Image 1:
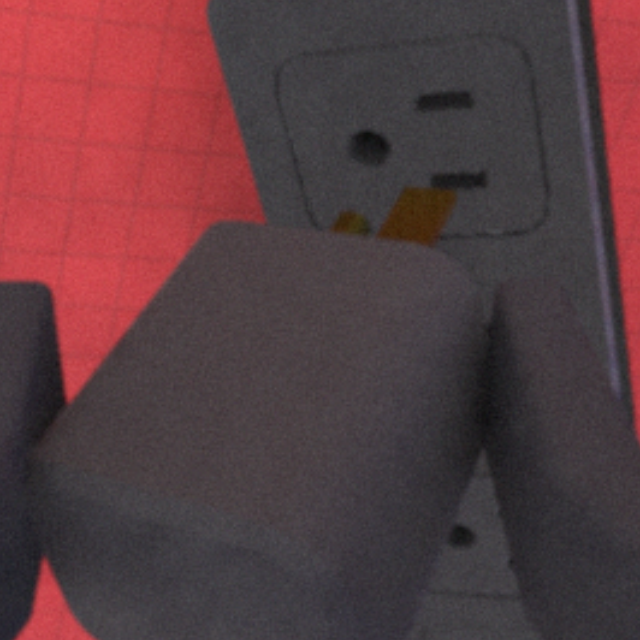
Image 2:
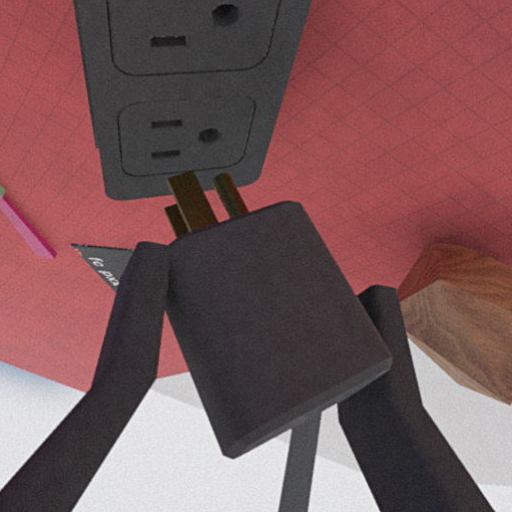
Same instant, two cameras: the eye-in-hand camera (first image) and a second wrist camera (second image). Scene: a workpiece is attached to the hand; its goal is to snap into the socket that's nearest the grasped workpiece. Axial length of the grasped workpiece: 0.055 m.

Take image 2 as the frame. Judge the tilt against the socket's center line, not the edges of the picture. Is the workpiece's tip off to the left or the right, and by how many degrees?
The left, 13°
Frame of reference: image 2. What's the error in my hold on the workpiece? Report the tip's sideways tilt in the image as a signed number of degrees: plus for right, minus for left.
-13°
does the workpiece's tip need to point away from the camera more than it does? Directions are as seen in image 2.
yes
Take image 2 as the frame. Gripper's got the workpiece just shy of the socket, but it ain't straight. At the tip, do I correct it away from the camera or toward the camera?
Away
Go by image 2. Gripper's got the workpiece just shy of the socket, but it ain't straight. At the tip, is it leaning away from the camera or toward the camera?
Toward
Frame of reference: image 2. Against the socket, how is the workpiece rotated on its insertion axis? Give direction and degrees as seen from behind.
Clockwise 2°
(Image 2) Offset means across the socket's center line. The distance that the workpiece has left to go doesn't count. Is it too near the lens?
Yes
